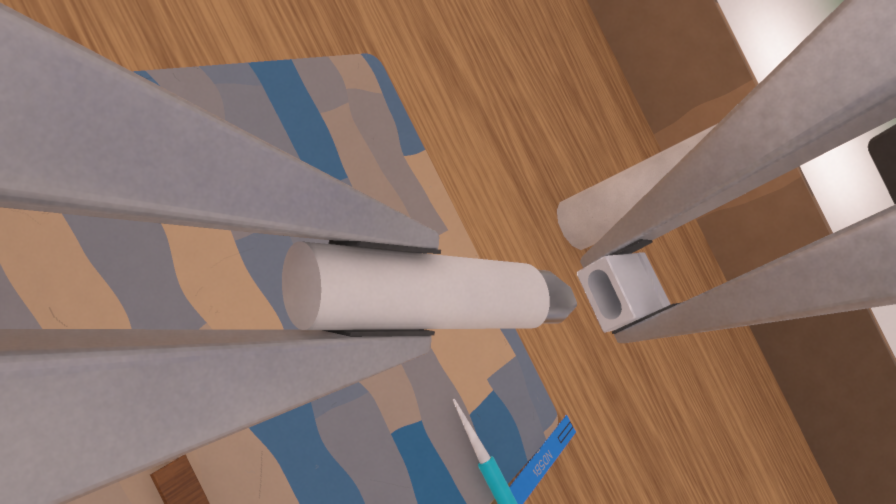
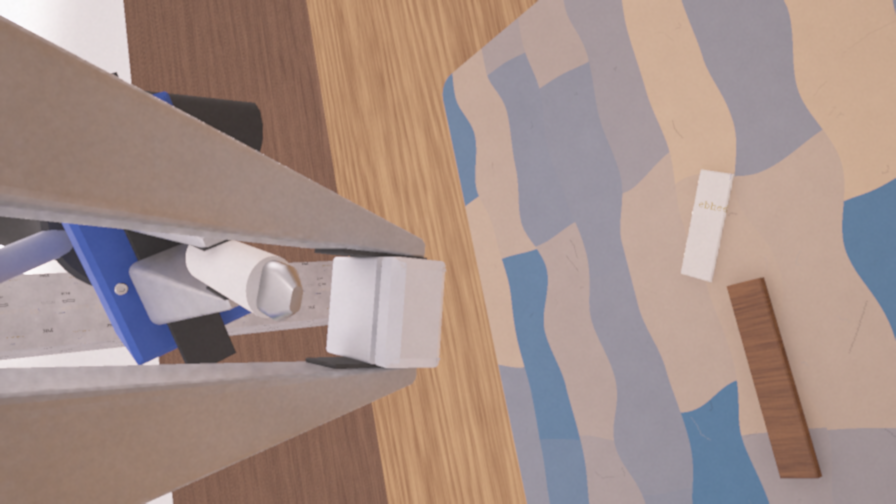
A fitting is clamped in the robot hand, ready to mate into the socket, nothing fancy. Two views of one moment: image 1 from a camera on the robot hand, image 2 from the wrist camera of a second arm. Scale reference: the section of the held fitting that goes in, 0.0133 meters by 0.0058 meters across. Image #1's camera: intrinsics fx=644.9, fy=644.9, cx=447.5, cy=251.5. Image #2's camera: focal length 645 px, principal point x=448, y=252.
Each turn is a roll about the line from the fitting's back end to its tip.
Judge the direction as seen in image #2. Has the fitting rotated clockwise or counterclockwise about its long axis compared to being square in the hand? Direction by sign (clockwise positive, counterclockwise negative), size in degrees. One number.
31
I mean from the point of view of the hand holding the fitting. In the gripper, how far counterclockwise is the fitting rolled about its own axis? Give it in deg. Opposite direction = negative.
31
